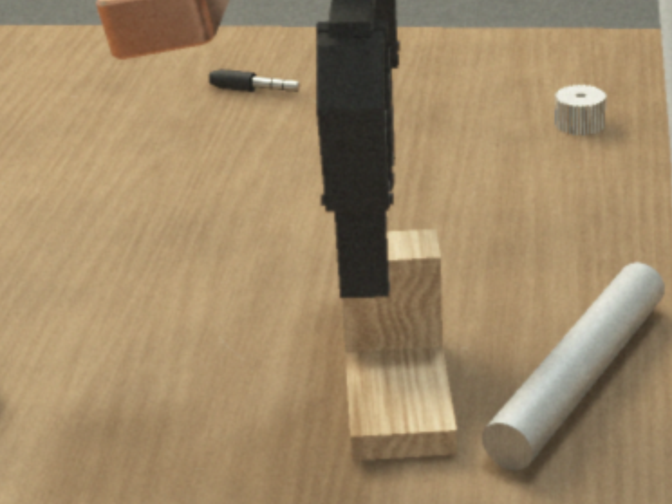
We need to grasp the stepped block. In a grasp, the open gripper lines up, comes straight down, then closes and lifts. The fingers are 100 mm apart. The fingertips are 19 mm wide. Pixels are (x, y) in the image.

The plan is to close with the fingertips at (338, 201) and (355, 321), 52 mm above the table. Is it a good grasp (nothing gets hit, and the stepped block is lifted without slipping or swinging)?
Yes
